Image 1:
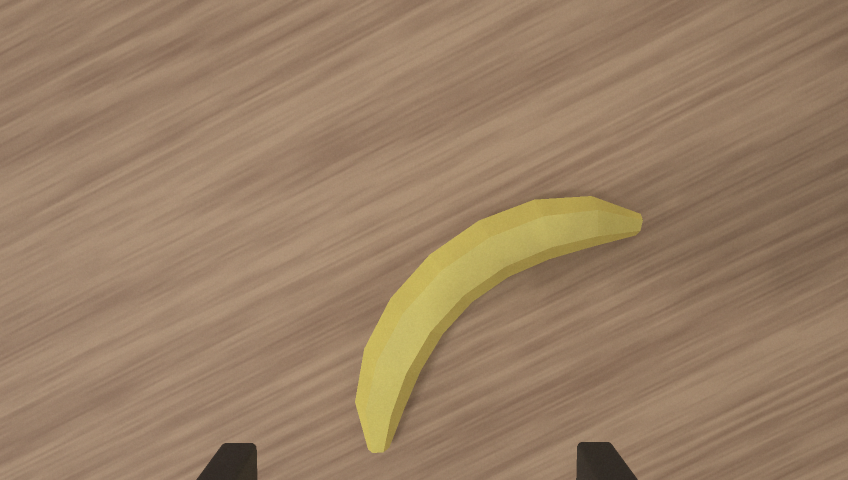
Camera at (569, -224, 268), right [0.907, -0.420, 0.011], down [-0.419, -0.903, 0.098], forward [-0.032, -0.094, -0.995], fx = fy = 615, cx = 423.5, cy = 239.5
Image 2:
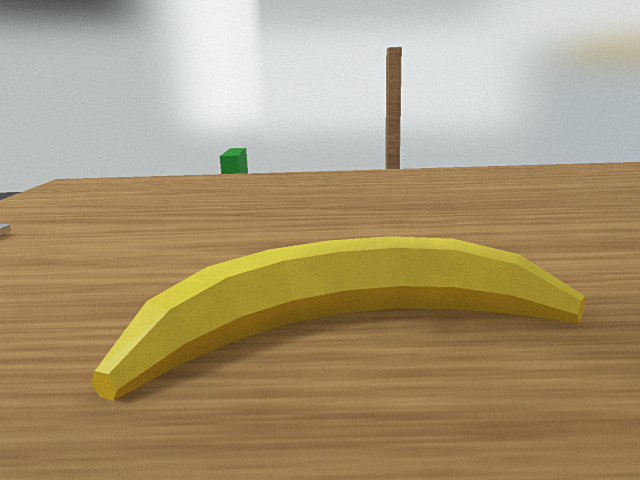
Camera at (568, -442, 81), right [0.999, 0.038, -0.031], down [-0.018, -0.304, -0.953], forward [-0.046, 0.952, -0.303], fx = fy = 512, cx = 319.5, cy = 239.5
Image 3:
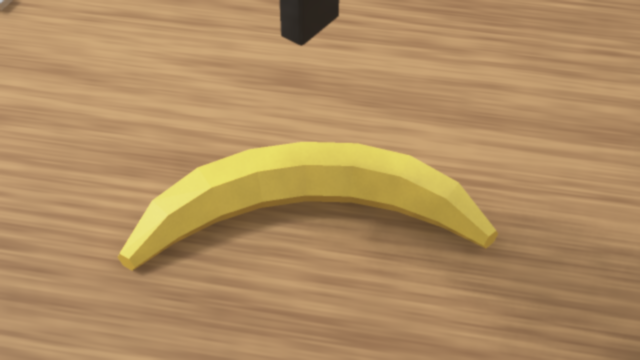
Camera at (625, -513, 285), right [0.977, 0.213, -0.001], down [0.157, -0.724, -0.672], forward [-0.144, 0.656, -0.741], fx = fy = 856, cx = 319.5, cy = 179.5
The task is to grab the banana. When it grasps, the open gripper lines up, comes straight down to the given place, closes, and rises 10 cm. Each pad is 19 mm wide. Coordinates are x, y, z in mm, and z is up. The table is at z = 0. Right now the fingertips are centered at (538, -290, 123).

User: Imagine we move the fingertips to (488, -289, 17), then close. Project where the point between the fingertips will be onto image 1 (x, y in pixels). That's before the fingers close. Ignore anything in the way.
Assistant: (306, 403)

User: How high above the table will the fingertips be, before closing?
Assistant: 17 mm

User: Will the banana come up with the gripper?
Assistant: No.
